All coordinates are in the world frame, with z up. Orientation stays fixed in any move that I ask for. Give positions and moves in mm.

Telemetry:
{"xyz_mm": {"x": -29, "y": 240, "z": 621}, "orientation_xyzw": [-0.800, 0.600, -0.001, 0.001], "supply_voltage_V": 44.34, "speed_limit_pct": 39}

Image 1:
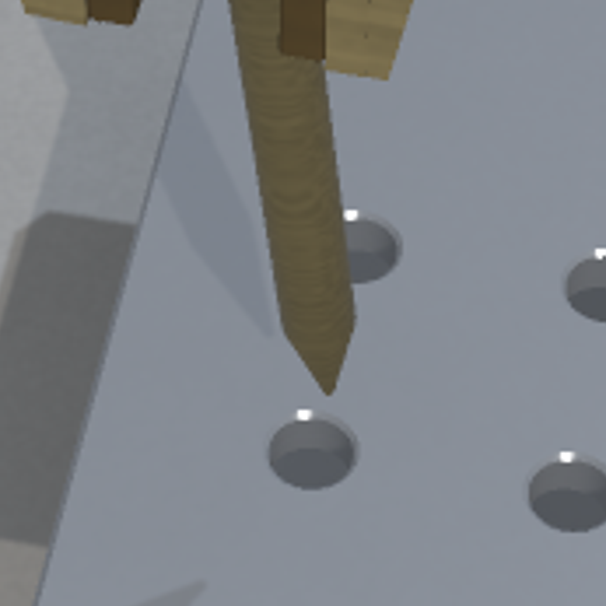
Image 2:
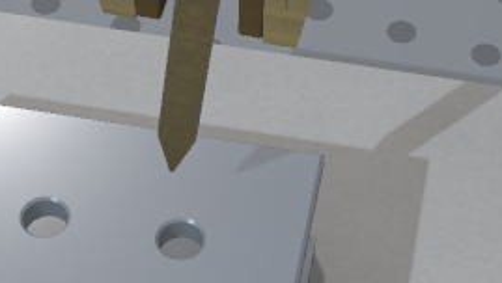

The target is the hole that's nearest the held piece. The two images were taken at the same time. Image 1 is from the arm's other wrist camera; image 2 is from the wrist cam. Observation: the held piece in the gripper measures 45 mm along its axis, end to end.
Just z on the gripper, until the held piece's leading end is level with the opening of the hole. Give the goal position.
{"x": -29, "y": 240, "z": 613}
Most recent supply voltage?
44.34 V
